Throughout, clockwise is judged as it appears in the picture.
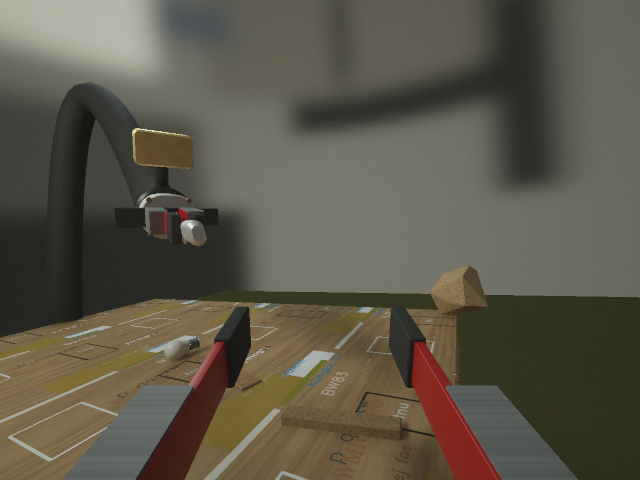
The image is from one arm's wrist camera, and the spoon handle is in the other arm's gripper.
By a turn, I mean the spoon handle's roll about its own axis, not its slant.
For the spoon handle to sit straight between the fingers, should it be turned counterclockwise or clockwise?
Clockwise
